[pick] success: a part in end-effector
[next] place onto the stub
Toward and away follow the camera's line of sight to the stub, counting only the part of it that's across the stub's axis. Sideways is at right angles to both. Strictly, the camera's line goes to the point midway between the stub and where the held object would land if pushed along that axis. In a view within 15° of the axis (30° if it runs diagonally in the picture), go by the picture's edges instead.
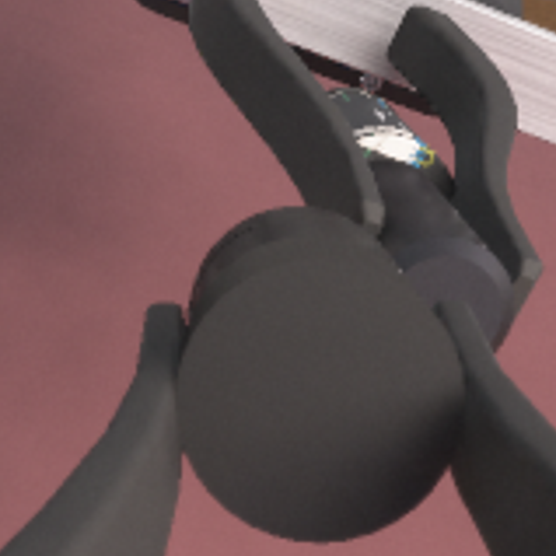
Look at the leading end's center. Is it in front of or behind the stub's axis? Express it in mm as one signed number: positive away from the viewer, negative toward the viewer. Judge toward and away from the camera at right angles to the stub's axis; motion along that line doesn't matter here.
-7.8
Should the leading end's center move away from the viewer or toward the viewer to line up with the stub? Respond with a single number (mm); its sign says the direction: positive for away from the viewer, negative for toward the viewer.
7.8
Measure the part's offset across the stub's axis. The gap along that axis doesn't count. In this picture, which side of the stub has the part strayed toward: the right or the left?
It has strayed toward the left.
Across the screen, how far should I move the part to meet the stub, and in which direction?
16.0 mm to the right
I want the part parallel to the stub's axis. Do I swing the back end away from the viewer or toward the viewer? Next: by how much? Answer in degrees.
5 deg away
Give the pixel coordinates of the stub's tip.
[444, 311]
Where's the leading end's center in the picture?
[297, 312]
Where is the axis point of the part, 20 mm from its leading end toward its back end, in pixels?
[306, 348]
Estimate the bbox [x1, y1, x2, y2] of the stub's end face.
[387, 255, 502, 366]
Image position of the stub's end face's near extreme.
[425, 259]
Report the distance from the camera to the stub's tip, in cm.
15.9 cm
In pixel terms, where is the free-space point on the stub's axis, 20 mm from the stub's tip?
[475, 364]
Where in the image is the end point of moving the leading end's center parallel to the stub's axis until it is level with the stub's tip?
[294, 300]
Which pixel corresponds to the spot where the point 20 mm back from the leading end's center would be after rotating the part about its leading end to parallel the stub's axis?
[307, 367]
